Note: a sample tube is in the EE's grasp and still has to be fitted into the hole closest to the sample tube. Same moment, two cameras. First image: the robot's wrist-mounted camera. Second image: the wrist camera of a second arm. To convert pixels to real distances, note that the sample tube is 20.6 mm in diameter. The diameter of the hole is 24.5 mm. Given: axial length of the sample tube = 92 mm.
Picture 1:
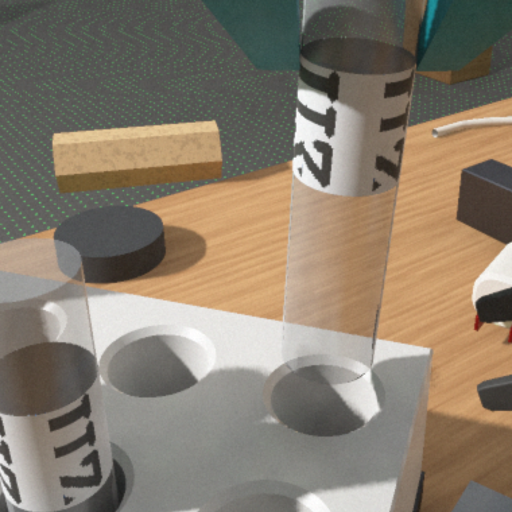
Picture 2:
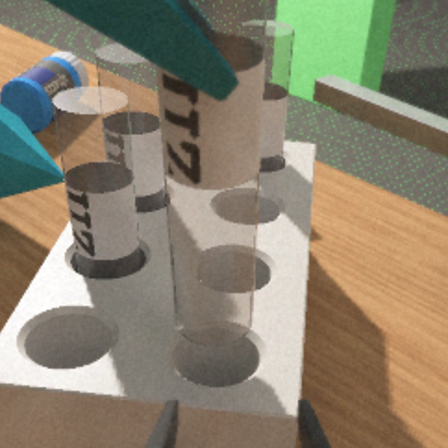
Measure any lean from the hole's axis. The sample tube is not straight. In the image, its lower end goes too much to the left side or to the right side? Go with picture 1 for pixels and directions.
left
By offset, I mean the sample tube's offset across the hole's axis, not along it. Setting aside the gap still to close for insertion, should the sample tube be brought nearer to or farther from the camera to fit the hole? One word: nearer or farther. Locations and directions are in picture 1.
farther
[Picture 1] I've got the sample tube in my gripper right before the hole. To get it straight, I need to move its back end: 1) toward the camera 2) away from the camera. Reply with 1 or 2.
2
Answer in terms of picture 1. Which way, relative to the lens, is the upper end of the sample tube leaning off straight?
Toward the lens
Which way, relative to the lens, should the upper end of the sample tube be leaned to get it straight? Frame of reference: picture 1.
Away from the lens
